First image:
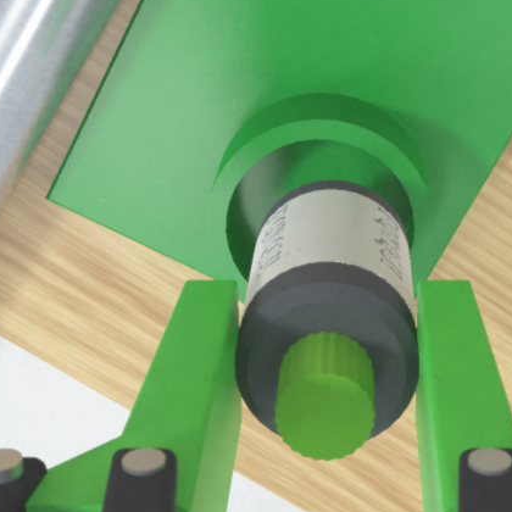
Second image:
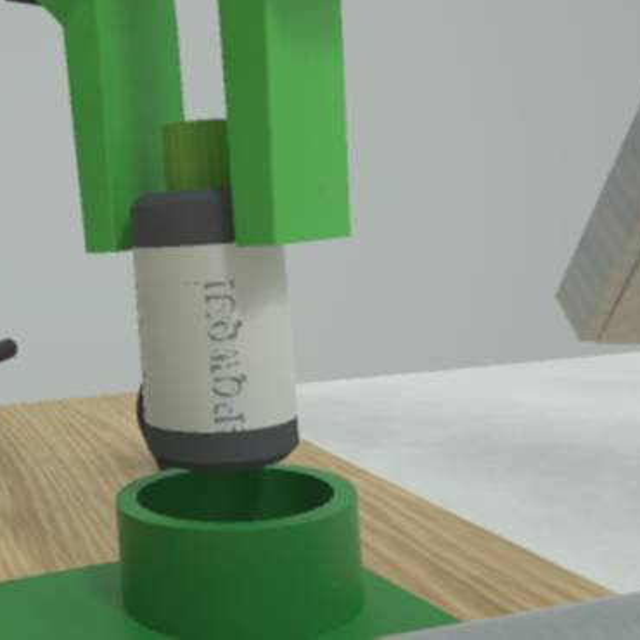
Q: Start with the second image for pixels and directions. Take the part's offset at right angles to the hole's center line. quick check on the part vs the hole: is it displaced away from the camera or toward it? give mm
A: away from the camera, 2.2 mm
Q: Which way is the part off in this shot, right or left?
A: It's off to the left.
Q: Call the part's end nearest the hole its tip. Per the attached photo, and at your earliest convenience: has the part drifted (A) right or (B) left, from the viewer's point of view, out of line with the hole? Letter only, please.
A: B
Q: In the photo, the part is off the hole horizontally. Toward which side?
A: The left side
